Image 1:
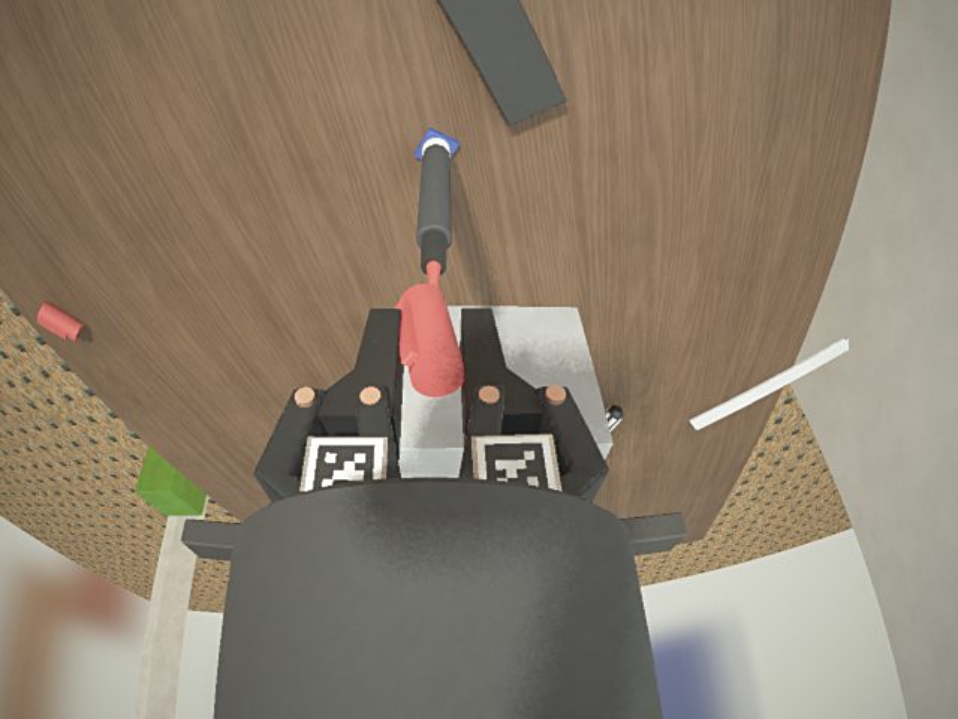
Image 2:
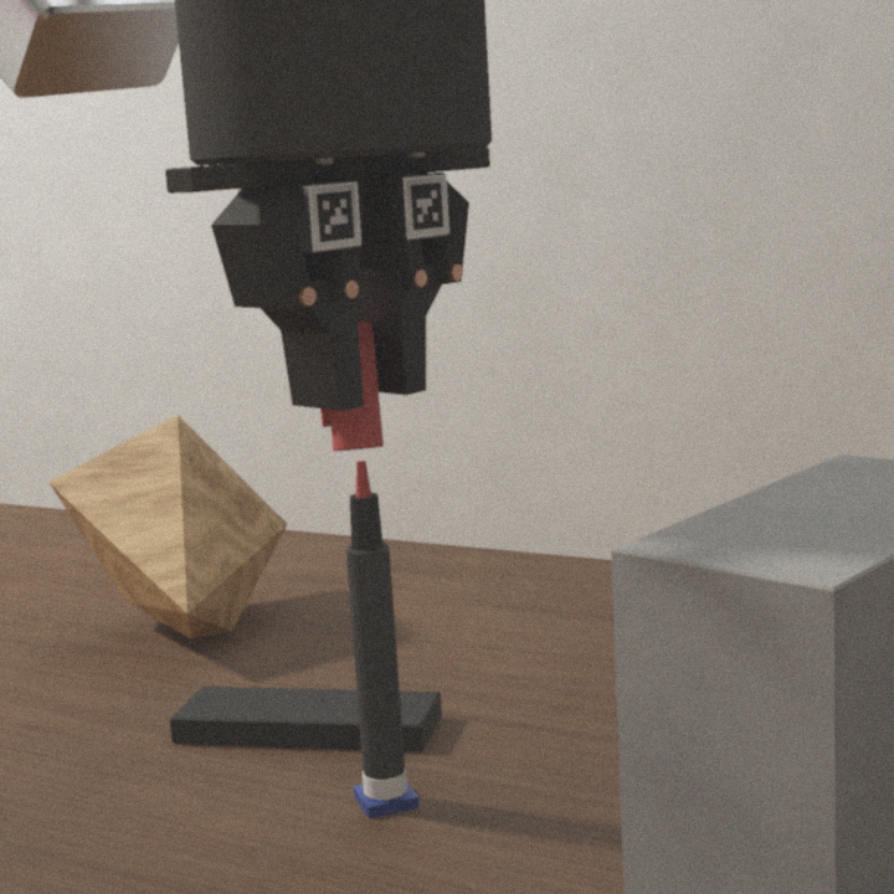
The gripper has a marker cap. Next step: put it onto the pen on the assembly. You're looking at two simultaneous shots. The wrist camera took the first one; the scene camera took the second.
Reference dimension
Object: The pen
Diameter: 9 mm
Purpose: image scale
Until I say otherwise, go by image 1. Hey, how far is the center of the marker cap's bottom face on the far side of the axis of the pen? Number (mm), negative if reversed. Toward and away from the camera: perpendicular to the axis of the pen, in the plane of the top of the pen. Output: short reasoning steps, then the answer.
Image 1: leading end at [422, 304], pen at [433, 287]
Image 2: leading end at [358, 449], pen at [361, 461]
Let g be the gap along the axis, d the offset away from image 1's camera, and s the offset to the right in image 1
s ≈ -3.3 mm
In image 1 it looks 5.1 mm out along the axis: 0.64 g + 0.76 d + 0.01 s = 5.1
In image 2 it looks 3.4 mm out along the axis: 0.98 g - 0.16 d + 0.14 s = 3.4
Solving: g = 4.4 mm, d = 3.0 mm
Answer: +3.0
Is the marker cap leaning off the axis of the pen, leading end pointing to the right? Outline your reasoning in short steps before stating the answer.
Leading end at [422, 304]
30 mm back along its center line: [436, 365]
If it were straight, that would be at [420, 381]
The difference has a component of 15.7 px to the right
At about 3.9 px/mm, that's 15.7 / 3.9 = 4.0 mm
Its rear end leans asin(4.0 / 30) = 8° that way, so its leading end points to the left
Answer: No
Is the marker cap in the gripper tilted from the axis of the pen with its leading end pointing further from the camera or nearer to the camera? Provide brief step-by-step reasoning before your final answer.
If it were straight, the marker cap would be seen about 42° from end-on
It's seen about 32° from end-on
Its rear end leans 42 - 32 = 10° nearer to the camera, so its leading end points further from the camera
Answer: Further
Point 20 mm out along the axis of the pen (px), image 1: [432, 334]
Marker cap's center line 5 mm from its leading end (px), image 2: [356, 430]
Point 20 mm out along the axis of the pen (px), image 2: [355, 390]
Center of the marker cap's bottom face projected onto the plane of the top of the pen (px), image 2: [359, 465]
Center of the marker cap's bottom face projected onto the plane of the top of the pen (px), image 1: [422, 294]
